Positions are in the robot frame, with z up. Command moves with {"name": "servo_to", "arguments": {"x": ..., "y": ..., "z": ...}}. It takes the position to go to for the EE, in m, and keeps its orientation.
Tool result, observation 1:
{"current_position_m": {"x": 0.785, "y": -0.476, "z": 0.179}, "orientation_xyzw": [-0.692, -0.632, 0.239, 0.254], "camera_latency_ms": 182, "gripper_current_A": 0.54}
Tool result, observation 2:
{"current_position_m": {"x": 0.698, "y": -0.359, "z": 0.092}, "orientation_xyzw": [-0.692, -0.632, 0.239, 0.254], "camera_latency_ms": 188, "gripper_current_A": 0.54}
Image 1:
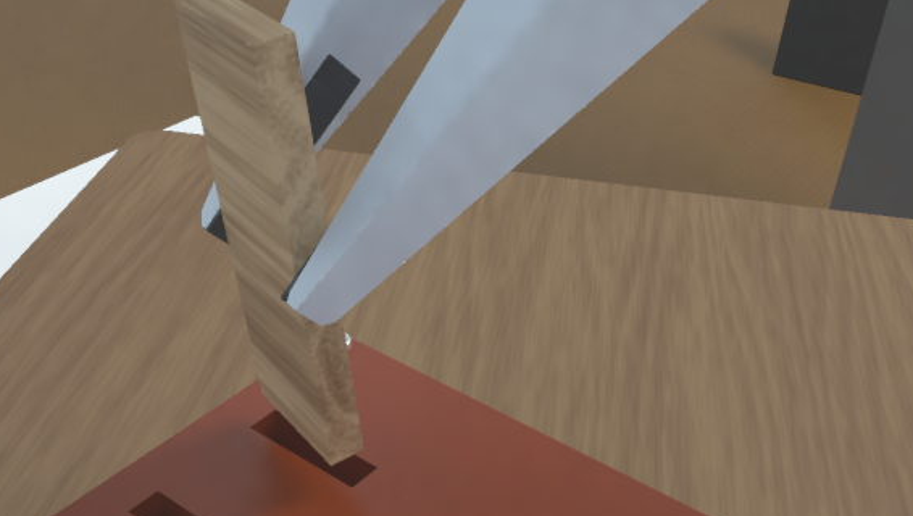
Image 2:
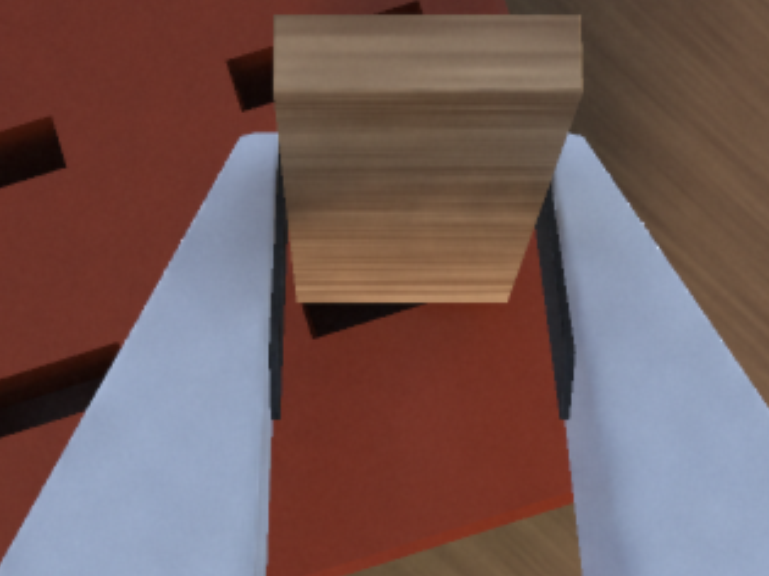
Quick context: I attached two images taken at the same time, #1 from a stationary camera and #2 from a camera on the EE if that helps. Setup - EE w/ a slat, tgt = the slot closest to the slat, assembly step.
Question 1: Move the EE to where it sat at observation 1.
{"name": "servo_to", "arguments": {"x": 0.785, "y": -0.476, "z": 0.179}}
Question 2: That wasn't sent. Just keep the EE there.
{"name": "servo_to", "arguments": {"x": 0.698, "y": -0.359, "z": 0.092}}
